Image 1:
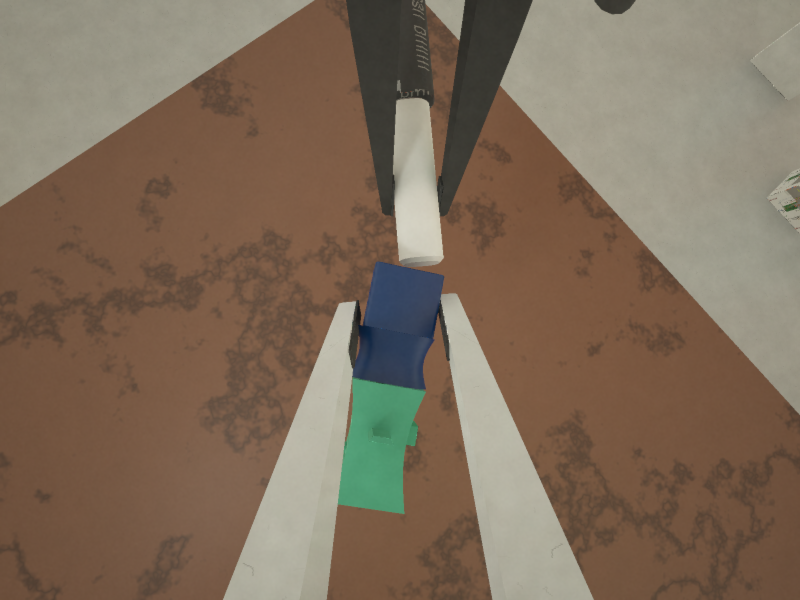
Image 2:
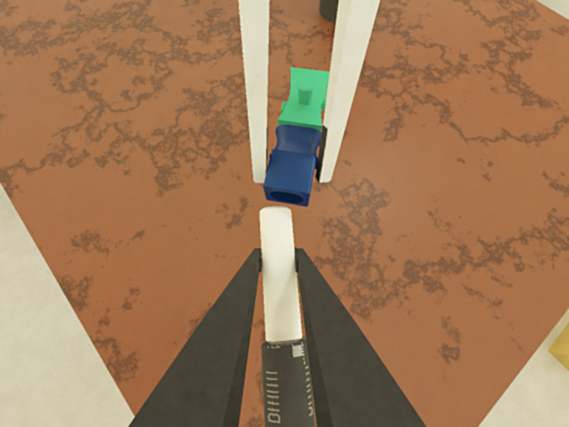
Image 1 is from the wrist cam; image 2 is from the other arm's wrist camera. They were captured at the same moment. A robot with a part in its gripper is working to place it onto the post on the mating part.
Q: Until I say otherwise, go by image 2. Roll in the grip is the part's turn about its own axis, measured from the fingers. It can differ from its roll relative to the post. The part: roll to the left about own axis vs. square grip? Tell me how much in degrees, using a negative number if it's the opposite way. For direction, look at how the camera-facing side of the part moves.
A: 9
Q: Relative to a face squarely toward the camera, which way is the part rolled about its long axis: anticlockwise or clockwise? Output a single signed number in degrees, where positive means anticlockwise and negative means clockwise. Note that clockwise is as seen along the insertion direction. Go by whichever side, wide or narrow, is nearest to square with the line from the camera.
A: -5
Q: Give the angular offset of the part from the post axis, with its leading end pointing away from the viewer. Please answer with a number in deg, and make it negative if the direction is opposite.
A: -1
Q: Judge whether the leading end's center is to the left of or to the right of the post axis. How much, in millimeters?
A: 6.4 mm right
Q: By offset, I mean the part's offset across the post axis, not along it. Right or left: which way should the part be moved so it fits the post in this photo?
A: left
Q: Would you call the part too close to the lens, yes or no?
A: Yes
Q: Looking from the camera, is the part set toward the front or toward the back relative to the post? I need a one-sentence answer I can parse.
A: It is set toward the front.
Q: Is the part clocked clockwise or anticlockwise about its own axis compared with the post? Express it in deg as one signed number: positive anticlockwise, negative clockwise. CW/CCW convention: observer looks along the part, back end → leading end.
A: -9
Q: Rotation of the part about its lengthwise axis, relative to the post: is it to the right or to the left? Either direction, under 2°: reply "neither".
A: left
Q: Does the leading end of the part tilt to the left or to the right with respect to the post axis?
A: left
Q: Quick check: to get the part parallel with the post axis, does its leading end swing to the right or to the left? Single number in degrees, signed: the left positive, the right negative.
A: -15
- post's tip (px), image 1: x=421, y=264
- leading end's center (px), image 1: x=407, y=272
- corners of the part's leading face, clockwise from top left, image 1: x=376, y=260, x=445, y=275, x=434, y=283, x=373, y=270
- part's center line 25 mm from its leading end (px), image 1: x=394, y=342
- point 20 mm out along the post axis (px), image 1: x=426, y=317
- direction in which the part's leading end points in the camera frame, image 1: [0.19, -0.98, 0.12]
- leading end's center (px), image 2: x=286, y=197
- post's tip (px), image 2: x=275, y=209
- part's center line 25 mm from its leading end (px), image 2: x=295, y=155
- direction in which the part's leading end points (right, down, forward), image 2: [-0.19, 0.93, -0.31]
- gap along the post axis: 4.1 mm
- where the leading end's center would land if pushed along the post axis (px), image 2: x=287, y=204
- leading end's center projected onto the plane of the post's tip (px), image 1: x=406, y=261
